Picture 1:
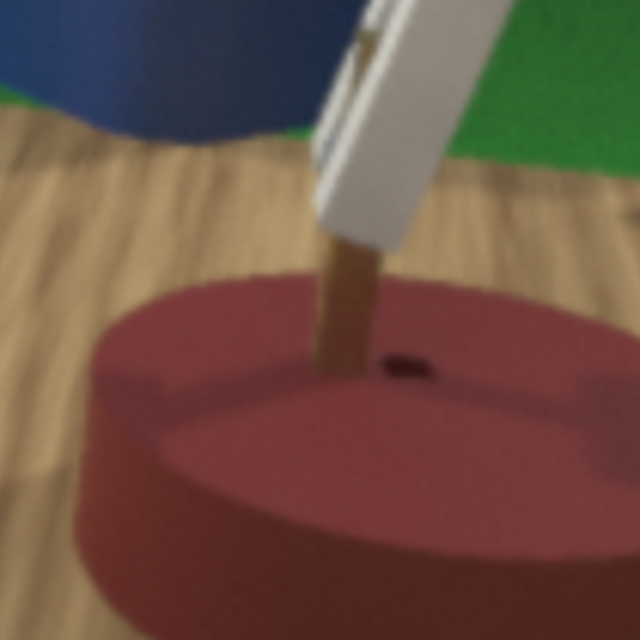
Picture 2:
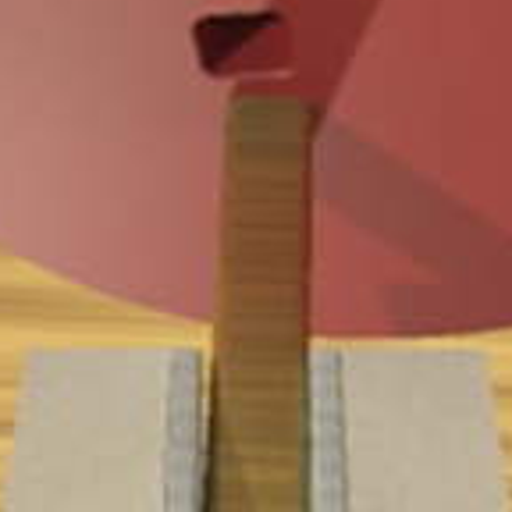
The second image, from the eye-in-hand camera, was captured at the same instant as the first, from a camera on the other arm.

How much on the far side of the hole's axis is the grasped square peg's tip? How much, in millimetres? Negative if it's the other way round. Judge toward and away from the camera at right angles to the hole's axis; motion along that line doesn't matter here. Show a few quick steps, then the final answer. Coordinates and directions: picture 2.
Picture 2: tip at (269, 124), hole at (245, 46)
Picture 1: tip at (337, 363), hole at (409, 366)
Let g be the gap along the axis, d the offset away from picture 2's camera, and s the offset to the right in picture 2
s ≈ 2.6 mm
In picture 2 it looks 7.2 mm out along the axis: 0.77 g + 0.64 d - 0.01 s = 7.2
In picture 1 it looks -10.9 mm across the axis (right is positive): -1.0 d + 0.09 s = -10.9
Solving: g = 0.1 mm, d = 11.1 mm
So: 11.1

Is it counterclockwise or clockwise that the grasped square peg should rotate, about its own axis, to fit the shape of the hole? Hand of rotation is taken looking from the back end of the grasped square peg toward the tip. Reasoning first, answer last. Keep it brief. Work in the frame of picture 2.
Across its tip, its midline runs from (226, 123) to (313, 126)
Matched to the hole, that would run from (226, 127) to (313, 122)
So it's rolled about 8° clockwise
So: counterclockwise

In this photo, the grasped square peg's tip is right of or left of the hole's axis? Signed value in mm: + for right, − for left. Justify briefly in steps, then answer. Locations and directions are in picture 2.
Tip at (269, 124), hole at (245, 46)
Gap along the axis ≈ 0.1 mm
Pushed straight in, it lands at (269, 123)
Its miss has a component of 27.9 px right
Scale that way ≈ 10.7 px/mm
Offset = 27.9 / 10.7 = 2.6 mm
So: 2.6
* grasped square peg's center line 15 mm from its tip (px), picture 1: (351, 272)
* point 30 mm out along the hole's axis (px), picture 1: (441, 181)
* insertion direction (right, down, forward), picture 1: [-0.06, 0.90, 0.43]
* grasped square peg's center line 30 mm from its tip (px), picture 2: (258, 427)
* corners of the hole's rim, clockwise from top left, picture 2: (191, 18), (285, 12), (297, 73), (206, 78)
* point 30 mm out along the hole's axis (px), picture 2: (229, 350)
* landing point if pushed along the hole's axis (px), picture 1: (336, 363)
